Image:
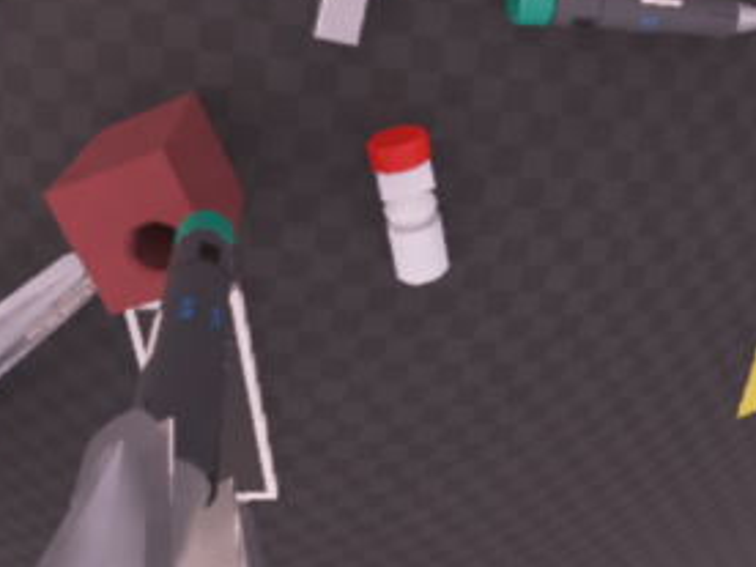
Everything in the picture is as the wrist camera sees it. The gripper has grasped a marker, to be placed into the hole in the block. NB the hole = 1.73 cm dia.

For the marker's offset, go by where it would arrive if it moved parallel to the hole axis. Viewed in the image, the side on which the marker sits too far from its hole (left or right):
Right
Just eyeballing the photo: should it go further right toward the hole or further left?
It should go further left.
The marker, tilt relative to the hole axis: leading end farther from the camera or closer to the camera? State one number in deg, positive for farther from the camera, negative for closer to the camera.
4
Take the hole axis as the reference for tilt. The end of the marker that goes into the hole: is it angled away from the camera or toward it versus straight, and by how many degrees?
Away from the camera, 4°
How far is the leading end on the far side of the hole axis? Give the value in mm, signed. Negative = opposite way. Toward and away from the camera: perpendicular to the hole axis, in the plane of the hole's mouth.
-10.7
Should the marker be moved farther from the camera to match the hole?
Yes
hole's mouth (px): (157, 250)
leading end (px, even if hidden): (205, 234)
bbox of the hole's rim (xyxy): [129, 224, 186, 274]
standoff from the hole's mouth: 0.9 mm
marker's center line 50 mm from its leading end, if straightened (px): (176, 334)
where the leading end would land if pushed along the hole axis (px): (206, 233)
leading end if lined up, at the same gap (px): (157, 251)
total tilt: 5°
